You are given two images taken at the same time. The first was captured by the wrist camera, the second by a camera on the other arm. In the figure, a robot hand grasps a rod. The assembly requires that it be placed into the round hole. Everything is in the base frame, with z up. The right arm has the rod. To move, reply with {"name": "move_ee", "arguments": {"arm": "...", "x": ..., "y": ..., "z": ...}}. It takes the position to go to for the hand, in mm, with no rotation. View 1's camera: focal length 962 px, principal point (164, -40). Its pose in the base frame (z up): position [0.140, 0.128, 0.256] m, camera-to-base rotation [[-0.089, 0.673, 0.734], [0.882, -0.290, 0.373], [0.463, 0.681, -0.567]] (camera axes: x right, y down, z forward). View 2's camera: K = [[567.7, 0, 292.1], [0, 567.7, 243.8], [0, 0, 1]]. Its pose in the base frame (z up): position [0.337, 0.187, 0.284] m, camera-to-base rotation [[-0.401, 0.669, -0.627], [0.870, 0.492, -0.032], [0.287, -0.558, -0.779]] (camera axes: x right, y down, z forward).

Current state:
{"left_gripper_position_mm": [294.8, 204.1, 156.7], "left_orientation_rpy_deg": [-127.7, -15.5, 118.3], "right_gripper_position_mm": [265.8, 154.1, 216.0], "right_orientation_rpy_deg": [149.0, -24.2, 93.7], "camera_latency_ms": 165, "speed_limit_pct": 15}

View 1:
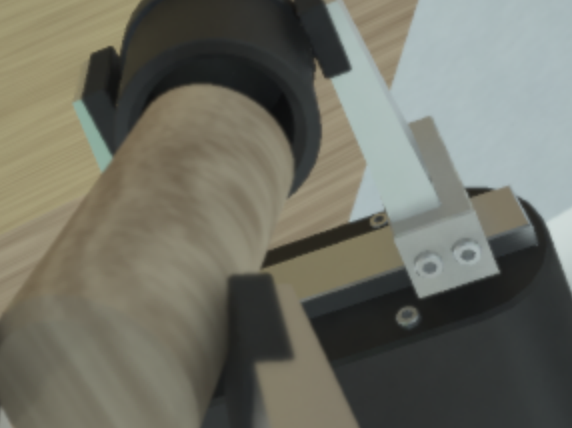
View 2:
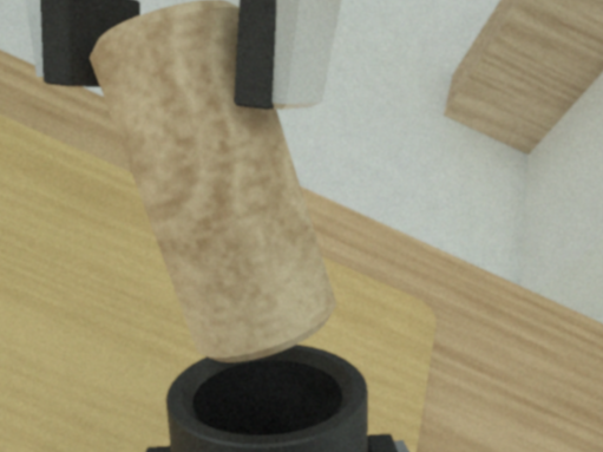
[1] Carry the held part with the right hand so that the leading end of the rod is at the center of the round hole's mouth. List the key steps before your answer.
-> Now at [265.8, 154.1, 216.0]
Move by [6.7, 4.7, -6.2]
x: 265.8 + 6.7 = 272.5
y: 154.1 + 4.7 = 158.8
z: 216.0 - 6.2 = 209.8
Final answer: {"name": "move_ee", "arguments": {"arm": "right", "x": 272.5, "y": 158.8, "z": 209.8}}
